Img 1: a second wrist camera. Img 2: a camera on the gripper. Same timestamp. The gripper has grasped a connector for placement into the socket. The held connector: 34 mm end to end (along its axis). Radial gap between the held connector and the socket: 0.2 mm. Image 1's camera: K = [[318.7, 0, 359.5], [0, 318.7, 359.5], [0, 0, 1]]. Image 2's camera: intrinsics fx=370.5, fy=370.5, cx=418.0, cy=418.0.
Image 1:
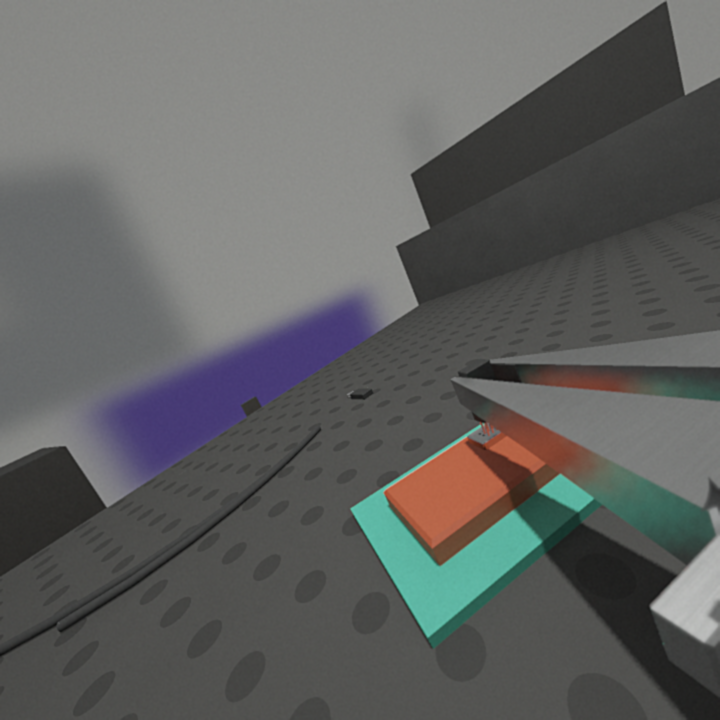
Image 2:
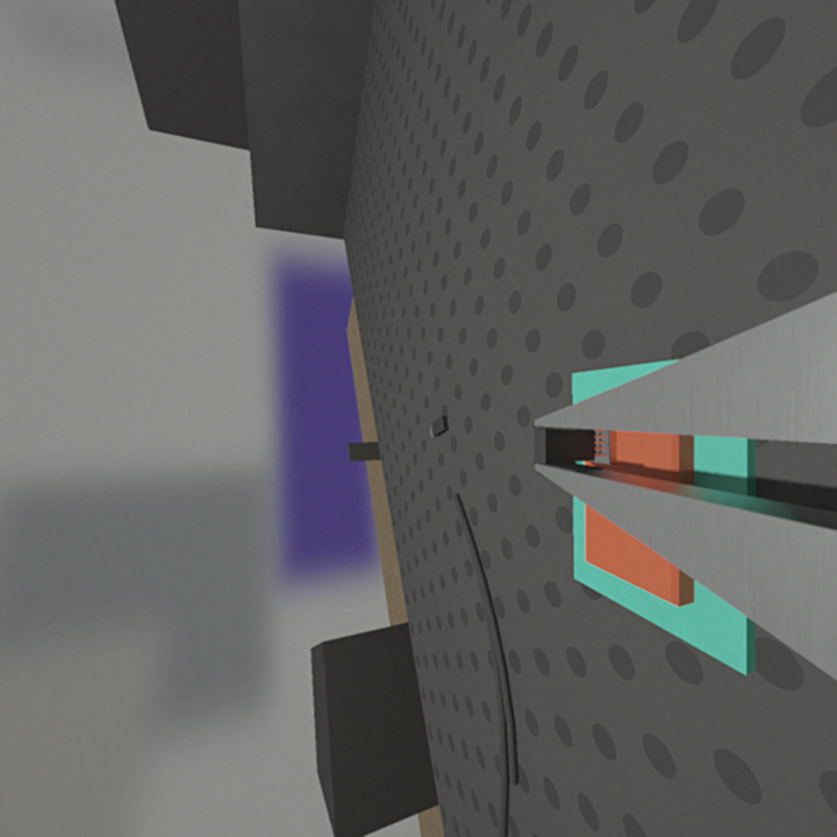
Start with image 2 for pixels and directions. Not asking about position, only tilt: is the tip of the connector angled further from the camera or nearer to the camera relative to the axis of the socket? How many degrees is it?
Further, 3 degrees

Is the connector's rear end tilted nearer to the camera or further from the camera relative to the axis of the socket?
Nearer

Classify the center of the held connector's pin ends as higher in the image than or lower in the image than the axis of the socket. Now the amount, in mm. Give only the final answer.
Lower, 0.9 mm

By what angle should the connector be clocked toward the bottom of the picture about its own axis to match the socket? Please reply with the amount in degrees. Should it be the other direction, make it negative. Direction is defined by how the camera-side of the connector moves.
0

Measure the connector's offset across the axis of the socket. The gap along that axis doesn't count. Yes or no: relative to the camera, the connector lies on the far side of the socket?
No

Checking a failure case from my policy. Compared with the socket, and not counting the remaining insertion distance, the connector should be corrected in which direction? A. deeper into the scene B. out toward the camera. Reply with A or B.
A
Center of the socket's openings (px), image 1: (489, 429)
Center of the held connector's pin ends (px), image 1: (494, 429)
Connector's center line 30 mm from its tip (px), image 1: (475, 373)
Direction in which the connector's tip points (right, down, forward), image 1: [0.38, 0.89, 0.23]
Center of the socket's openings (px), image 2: (597, 440)
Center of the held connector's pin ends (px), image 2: (603, 441)
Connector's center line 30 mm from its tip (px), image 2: (547, 445)
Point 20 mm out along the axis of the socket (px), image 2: (560, 442)
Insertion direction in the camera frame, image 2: [0.94, -0.02, 0.35]
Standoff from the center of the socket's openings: 1.7 mm
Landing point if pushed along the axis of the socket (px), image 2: (606, 441)
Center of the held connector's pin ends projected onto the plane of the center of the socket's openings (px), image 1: (496, 432)
